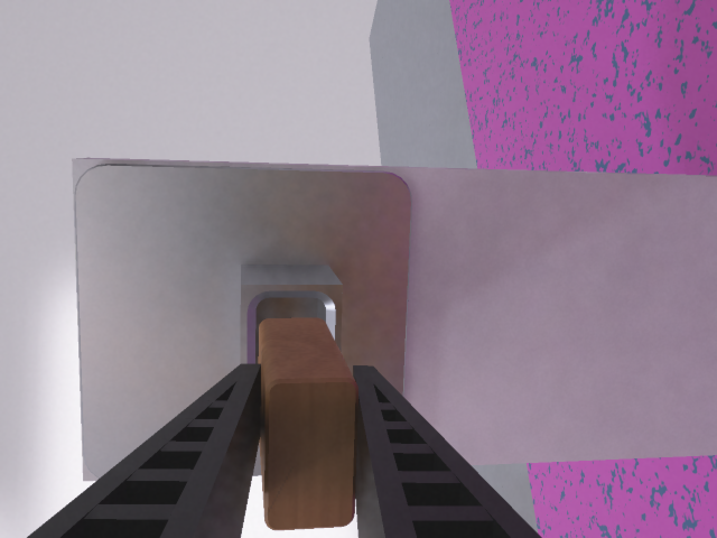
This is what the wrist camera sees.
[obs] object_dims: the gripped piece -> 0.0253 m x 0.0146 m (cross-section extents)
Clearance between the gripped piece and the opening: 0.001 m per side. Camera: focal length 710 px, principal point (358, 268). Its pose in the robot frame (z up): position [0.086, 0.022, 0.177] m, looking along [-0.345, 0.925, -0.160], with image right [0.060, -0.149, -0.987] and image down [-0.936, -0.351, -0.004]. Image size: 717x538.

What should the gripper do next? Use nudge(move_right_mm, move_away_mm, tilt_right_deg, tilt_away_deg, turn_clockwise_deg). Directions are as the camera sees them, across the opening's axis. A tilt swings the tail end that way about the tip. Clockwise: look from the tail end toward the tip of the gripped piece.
nudge(0.6, 0.2, 0, 0, 0)
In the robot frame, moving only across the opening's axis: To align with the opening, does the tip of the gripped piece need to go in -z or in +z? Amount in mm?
-z, 0.7 mm
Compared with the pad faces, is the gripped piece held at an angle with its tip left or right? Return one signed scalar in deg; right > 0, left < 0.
-6.6
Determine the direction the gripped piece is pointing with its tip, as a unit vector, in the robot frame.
[-0.20, 0.98, 0.00]
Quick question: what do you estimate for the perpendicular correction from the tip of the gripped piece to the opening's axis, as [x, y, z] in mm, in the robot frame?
[-0.1, 0.0, -0.7]
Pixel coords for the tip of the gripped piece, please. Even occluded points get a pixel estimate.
(292, 374)
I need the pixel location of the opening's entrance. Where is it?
(291, 356)
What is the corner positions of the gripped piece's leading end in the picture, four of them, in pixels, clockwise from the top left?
(261, 320), (324, 319), (322, 426), (260, 428)
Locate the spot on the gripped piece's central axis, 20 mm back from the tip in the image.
(299, 406)
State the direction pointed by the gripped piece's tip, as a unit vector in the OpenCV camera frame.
[-0.16, -0.16, 0.97]
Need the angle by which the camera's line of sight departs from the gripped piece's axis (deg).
18.1°
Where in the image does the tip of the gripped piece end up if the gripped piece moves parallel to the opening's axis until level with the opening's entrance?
(288, 355)
